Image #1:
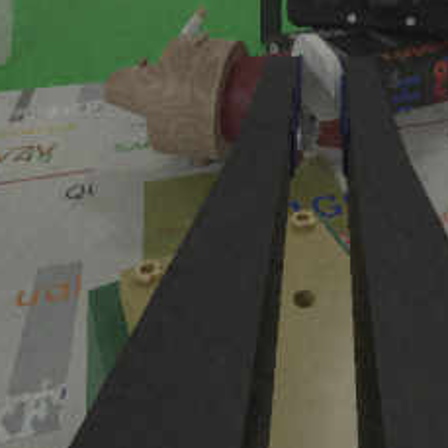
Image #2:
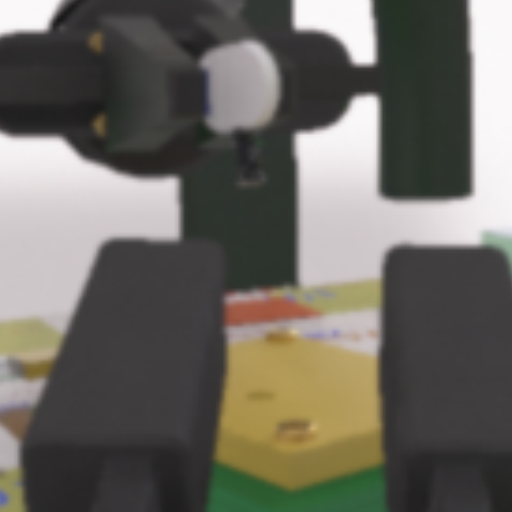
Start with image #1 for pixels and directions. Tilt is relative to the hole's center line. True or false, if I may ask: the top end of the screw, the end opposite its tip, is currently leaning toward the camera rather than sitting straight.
True
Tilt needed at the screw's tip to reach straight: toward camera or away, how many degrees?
Toward, 8°
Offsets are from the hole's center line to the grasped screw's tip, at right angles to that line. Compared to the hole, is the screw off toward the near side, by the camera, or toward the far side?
Toward the near side, 4.4 mm.
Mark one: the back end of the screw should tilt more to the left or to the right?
left
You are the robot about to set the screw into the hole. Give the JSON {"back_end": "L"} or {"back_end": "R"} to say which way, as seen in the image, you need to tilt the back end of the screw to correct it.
{"back_end": "L"}
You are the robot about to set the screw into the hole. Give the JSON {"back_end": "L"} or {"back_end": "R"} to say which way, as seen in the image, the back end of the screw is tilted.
{"back_end": "R"}
